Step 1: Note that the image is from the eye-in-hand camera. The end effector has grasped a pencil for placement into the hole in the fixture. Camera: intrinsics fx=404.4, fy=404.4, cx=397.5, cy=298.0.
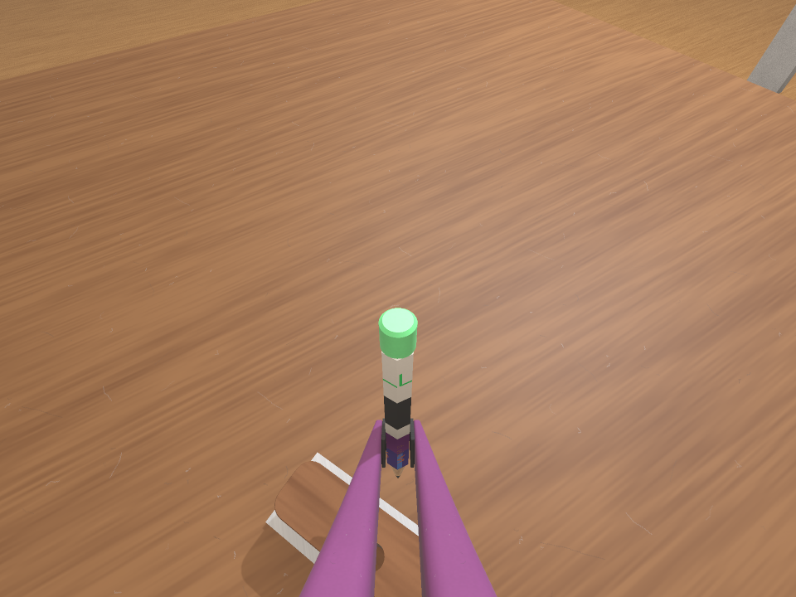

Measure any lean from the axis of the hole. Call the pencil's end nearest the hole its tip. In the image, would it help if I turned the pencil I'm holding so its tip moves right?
Yes

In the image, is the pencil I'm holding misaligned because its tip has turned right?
No

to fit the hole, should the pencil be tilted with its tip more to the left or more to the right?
right

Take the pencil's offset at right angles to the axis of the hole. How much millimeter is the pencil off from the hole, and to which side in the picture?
12 mm to the right

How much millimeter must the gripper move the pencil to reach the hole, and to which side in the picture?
12 mm to the left

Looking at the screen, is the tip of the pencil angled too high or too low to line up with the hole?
Too low

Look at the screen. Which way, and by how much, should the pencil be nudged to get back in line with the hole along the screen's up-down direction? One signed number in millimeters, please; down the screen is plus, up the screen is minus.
+32 mm

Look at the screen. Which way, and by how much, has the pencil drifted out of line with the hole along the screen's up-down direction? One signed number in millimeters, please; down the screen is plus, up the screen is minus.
-32 mm

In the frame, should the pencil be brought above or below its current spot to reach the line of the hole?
Below
